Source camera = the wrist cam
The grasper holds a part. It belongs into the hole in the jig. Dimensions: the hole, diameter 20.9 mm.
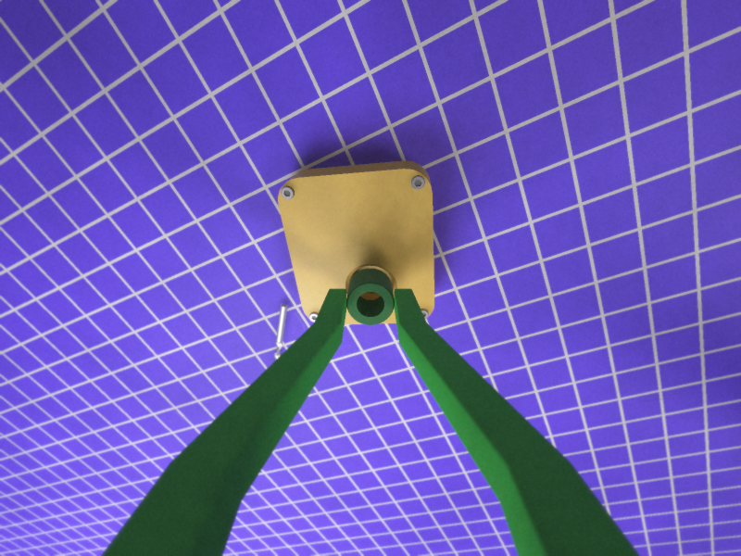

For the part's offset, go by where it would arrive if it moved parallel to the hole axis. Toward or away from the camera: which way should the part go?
Away from the camera
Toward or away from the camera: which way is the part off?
Toward the camera
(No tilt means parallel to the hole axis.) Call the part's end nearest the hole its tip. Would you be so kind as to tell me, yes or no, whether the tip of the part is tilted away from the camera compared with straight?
Yes
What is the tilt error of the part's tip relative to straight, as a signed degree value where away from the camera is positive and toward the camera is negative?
+8°
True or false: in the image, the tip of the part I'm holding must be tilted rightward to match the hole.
True
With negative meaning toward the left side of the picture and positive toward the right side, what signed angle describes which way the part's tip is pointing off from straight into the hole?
-4°
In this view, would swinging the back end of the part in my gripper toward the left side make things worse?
No
